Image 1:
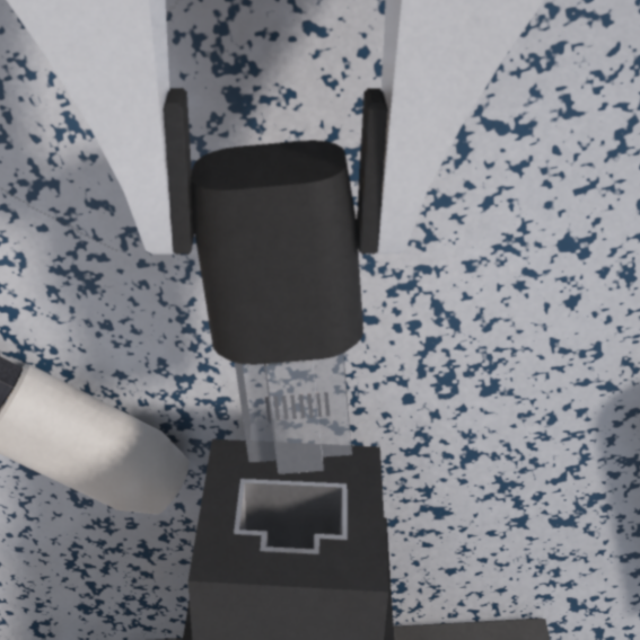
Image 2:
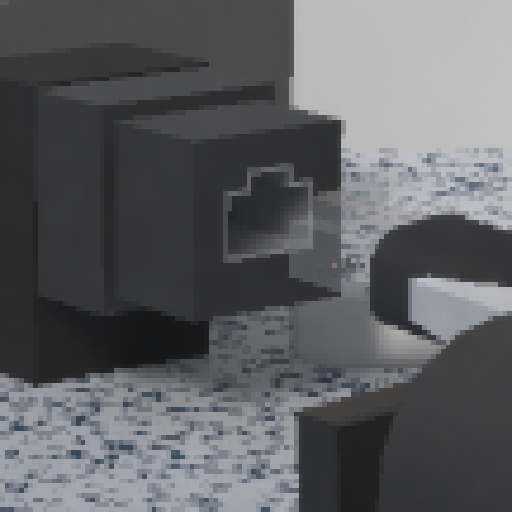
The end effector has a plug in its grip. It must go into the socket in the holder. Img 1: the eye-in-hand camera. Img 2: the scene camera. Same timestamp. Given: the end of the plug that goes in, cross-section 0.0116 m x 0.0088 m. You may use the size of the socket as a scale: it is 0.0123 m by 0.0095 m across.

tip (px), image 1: (299, 440)
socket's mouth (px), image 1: (292, 508)
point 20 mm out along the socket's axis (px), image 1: (293, 384)
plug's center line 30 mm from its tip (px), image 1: (273, 208)
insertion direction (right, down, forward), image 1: [0.00, 0.86, 0.51]
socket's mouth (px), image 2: (269, 220)
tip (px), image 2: (323, 237)
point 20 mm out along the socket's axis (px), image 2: (374, 249)
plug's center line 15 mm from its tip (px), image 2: (415, 267)
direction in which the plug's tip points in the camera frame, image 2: [-0.65, -0.28, 0.70]
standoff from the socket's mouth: 11.6 mm
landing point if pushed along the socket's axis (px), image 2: (263, 220)
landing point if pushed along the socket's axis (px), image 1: (298, 508)
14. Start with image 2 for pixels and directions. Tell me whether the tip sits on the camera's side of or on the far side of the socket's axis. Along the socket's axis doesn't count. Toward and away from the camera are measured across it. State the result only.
camera's side
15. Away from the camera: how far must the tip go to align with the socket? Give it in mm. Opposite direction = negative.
0.8
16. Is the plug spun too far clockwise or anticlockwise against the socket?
anticlockwise
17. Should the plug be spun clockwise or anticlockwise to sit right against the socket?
clockwise
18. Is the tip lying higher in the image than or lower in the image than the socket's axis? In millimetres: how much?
lower, 0.2 mm
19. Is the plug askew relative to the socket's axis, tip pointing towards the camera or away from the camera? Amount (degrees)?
towards, 7 degrees
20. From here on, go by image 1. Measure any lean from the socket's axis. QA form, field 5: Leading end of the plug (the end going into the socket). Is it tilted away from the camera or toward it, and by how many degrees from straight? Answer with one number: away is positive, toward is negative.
-4°
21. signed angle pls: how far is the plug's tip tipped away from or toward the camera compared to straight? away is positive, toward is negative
-4°
